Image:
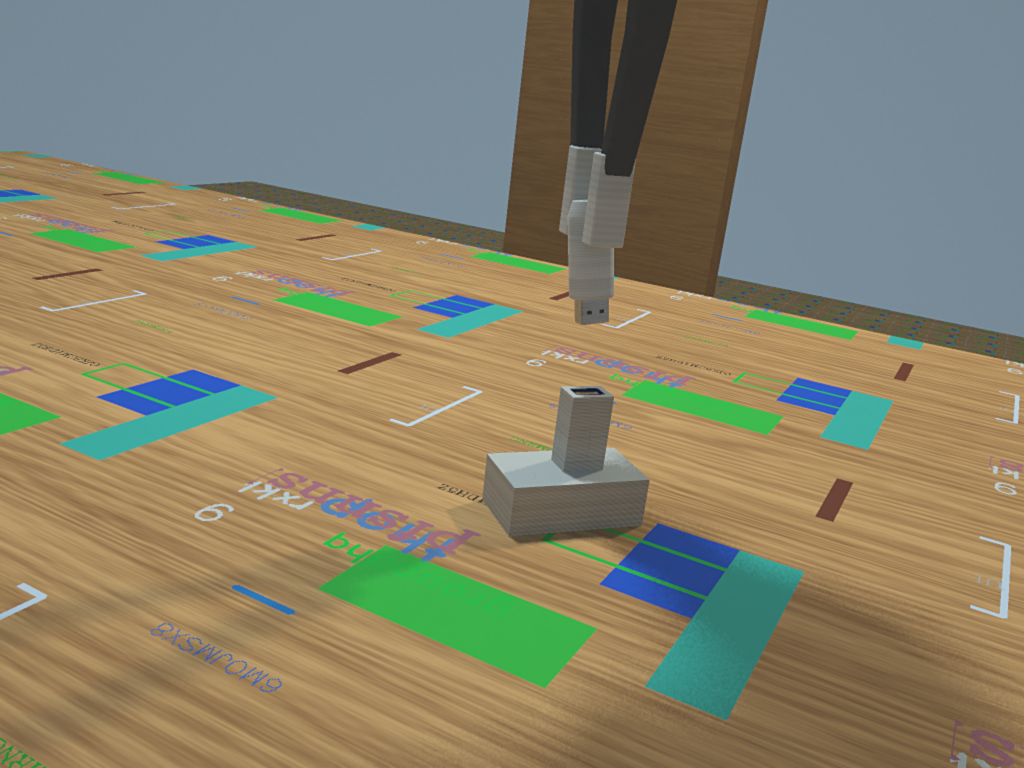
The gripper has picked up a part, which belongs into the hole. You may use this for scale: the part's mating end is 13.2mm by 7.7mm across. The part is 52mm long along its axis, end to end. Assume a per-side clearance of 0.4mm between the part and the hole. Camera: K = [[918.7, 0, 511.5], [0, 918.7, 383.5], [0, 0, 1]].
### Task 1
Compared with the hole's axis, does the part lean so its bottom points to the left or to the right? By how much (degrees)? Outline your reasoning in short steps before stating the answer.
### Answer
Bottom at x=591, y=322
30 mm back along its center line: x=591, y=252
If it were straight, that would be at x=601, y=253
The difference has a component of 10.5 px to the left
At about 2.37 px/mm, that's 10.5 / 2.37 = 4.4 mm
Its rear end leans asin(4.4 / 30) = 8° that way, so its bottom points to the right
So: Right, 8°

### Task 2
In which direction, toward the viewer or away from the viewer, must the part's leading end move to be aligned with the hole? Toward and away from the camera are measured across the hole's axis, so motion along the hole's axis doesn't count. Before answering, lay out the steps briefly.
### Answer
Bottom at x=591, y=322, hole at x=587, y=391
Gap along the axis ≈ 29.2 mm
Pushed straight in, it lands at x=582, y=385
Its miss has a component of 4.9 px away from the viewer
Scale that way ≈ 0.72 px/mm
Offset = 4.9 / 0.72 = 6.8 mm
So: Toward
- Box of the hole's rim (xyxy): [568, 388, 605, 395]
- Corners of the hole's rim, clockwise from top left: x=568, y=388, x=597, y=388, x=605, y=394, x=576, y=395
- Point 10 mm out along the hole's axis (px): x=590, y=369
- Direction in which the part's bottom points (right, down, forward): [0.03, 0.96, 0.26]
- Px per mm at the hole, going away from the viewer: 0.7
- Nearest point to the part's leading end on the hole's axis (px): x=596, y=326
